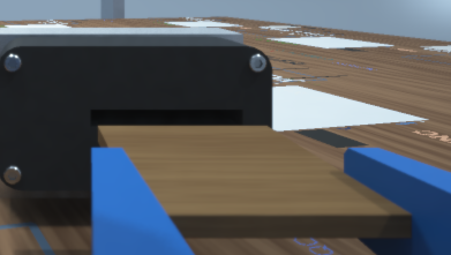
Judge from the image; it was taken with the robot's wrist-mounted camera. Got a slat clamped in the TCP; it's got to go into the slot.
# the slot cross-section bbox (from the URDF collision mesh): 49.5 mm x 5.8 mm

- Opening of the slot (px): (166,118)
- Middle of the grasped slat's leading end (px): (182,133)
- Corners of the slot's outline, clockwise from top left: (90,109), (242,109), (242,127), (90,127)
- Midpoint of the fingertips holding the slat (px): (232,186)
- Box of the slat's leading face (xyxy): [97, 125, 266, 140]
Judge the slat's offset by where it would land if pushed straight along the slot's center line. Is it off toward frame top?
Yes
